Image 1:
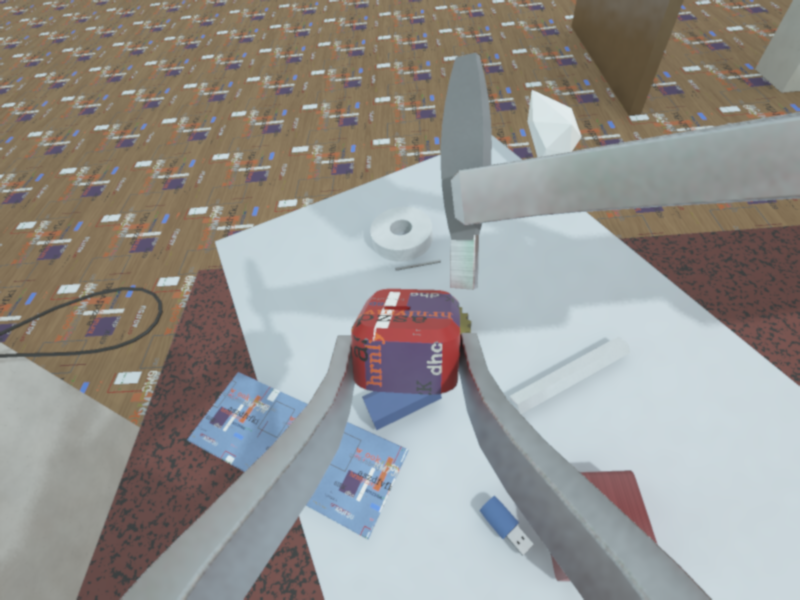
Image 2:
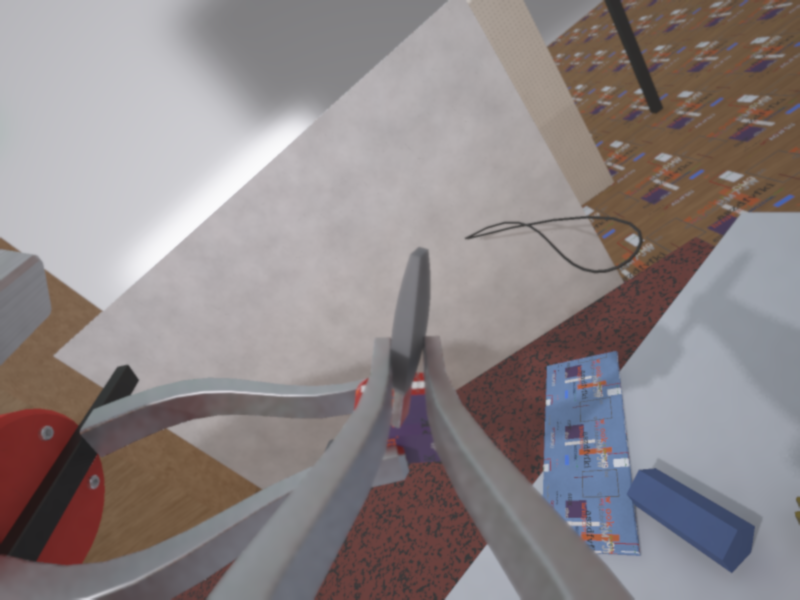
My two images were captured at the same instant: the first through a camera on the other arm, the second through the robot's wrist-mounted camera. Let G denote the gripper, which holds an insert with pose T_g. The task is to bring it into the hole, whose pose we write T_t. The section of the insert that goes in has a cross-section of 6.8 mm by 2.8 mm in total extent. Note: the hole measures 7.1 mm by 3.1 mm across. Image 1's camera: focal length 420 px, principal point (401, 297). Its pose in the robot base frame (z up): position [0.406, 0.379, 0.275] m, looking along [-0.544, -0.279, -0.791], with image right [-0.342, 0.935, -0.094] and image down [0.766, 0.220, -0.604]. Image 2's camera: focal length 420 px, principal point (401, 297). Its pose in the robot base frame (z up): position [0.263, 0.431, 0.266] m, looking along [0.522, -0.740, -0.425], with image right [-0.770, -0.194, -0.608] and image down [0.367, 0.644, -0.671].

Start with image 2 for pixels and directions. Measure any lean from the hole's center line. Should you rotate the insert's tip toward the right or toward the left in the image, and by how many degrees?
Toward the right, 9°
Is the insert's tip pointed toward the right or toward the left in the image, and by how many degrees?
Toward the left, 9°
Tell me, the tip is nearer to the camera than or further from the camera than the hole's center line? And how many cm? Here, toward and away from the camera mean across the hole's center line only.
Nearer, 1.7 cm
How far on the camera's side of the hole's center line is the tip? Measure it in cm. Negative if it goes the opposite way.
+1.7
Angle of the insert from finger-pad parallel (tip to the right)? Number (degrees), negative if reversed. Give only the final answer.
-7
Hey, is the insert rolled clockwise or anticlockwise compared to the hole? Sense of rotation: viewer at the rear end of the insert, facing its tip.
Clockwise
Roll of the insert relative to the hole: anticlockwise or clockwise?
Clockwise
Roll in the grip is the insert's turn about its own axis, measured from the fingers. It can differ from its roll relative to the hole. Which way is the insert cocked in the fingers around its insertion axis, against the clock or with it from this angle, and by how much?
With the clock, 25°
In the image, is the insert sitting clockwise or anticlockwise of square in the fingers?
clockwise
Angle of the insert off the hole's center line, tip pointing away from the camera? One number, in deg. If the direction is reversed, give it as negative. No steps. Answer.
-1
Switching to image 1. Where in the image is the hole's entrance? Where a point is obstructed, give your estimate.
(397, 308)
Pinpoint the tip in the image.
(463, 288)
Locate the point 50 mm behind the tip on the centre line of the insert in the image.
(467, 75)
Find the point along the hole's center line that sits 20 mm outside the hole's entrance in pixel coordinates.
(396, 232)
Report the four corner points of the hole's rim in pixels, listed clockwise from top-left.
(384, 305), (411, 306), (409, 310), (382, 309)
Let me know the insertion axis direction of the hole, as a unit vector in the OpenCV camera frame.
[0.01, 0.94, 0.34]
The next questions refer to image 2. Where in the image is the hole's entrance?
(399, 390)
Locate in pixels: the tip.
(399, 419)
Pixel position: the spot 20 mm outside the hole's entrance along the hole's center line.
(394, 344)
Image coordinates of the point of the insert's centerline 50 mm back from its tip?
(417, 267)
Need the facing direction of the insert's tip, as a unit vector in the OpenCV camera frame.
[-0.08, 0.85, 0.52]
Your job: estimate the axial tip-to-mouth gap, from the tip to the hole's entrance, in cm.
0.6 cm
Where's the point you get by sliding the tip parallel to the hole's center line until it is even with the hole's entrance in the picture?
(401, 432)
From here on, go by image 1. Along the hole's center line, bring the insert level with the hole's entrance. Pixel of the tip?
(462, 309)
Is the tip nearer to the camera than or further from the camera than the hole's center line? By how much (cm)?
Nearer, 0.1 cm
